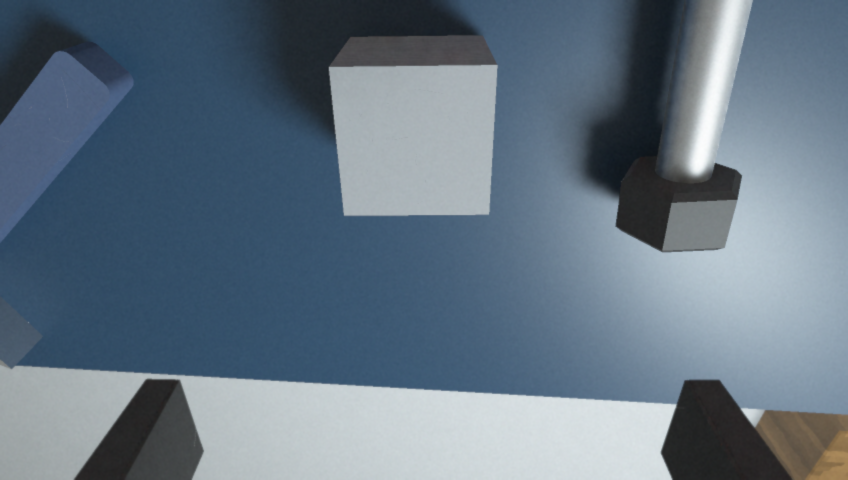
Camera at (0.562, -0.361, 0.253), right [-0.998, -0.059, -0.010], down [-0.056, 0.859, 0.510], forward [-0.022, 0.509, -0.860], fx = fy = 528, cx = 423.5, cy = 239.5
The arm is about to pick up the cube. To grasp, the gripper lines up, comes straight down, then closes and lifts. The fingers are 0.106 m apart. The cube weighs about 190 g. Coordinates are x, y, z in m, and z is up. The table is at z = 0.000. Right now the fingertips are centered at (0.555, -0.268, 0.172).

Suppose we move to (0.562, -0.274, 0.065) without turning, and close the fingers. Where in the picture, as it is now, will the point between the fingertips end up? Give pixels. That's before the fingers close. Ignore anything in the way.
(415, 186)

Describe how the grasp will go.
The fingers miss it, and close on air.
